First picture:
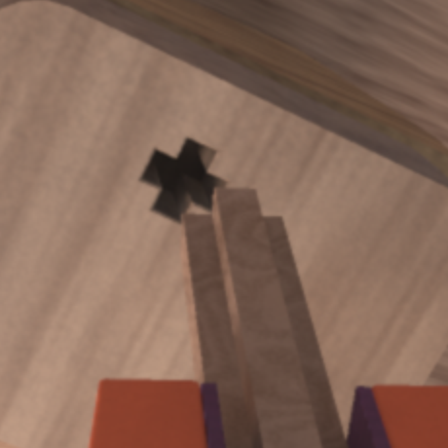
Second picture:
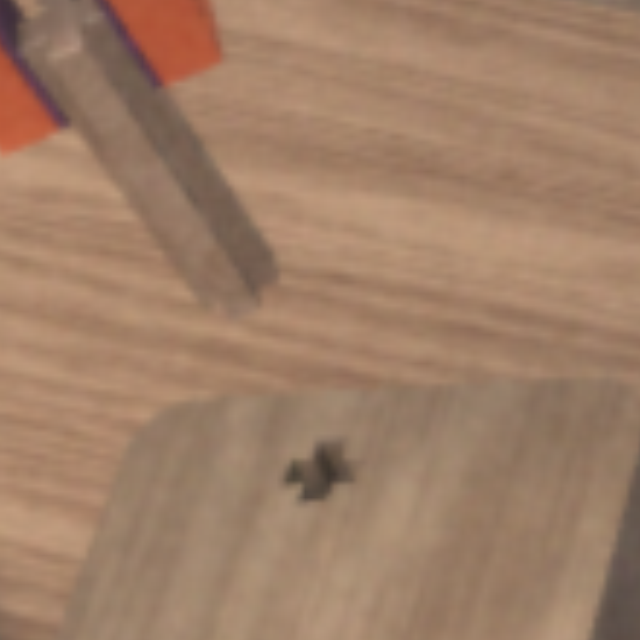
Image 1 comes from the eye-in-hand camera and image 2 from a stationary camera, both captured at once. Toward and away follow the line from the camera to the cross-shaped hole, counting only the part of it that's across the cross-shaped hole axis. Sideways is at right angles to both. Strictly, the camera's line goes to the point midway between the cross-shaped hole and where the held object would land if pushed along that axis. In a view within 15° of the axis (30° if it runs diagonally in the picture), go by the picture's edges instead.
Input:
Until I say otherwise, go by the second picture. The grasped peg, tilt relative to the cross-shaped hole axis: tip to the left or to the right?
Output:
Right
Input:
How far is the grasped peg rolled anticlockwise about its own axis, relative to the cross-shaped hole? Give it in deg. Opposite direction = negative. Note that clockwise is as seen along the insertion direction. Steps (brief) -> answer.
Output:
Across its tip, its midline runs from (206, 298) to (275, 270)
Matched to the cross-shaped hole, that would run from (206, 286) to (275, 283)
So it's rolled about 23° anticlockwise
Final answer: +23
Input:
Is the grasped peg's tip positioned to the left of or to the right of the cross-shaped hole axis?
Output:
Right
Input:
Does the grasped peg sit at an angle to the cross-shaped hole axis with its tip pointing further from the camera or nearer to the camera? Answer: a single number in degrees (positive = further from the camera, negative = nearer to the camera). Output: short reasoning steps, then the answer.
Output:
Tip at (241, 284)
50 mm back along its center line: (106, 87)
If it were straight, that would be at (109, 45)
The difference has a component of 30.4 px nearer to the camera
At about 4.01 px/mm, that's 30.4 / 4.01 = 7.6 mm
Its tail end leans asin(7.6 / 50) = 9° that way, so its tip points further from the camera
Final answer: +9
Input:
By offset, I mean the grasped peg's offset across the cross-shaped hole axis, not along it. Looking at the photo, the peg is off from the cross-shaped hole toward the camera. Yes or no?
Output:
No
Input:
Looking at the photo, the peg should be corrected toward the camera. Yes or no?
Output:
Yes
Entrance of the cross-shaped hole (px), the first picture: (184, 180)
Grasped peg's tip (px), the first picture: (230, 231)
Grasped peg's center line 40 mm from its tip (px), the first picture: (265, 405)
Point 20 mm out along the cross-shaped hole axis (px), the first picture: (197, 216)
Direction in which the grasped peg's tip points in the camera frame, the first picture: [-0.03, -0.53, 0.84]
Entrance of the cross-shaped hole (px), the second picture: (322, 468)
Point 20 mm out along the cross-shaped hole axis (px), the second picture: (278, 389)
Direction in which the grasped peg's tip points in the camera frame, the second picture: [0.34, 0.38, 0.86]
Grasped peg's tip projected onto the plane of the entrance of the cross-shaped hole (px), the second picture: (330, 447)
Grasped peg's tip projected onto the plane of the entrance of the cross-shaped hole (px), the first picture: (197, 156)
